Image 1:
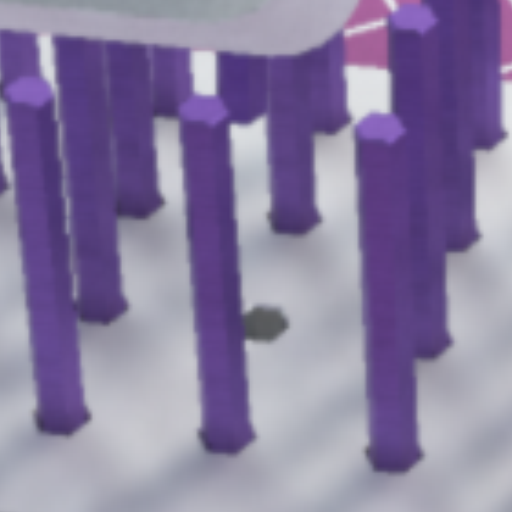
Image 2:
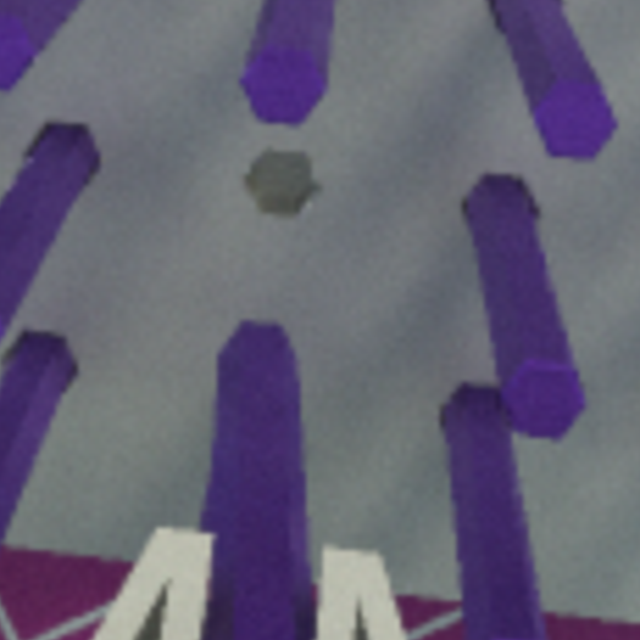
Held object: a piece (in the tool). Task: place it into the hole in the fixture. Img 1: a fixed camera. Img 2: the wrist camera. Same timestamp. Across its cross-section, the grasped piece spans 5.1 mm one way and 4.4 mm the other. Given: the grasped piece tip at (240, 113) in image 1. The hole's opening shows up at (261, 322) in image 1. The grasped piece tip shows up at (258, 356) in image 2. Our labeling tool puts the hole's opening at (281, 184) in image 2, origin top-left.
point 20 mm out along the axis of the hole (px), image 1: (252, 177)
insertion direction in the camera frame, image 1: [0.02, 0.82, 0.57]
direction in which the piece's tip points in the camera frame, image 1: [-0.03, 0.84, 0.55]
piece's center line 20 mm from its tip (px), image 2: (258, 464)
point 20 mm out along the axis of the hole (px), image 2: (269, 256)
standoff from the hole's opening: 31 mm
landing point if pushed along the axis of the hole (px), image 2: (278, 225)
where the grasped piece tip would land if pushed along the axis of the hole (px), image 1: (256, 344)
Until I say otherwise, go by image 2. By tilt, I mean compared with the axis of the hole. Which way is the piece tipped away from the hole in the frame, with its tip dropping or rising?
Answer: dropping
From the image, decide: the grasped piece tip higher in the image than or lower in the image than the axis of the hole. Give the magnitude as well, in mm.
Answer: lower, 3 mm
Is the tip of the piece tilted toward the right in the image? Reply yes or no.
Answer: no
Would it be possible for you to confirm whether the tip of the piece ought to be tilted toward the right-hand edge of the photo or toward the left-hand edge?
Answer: It ought to be tilted toward the right-hand edge.
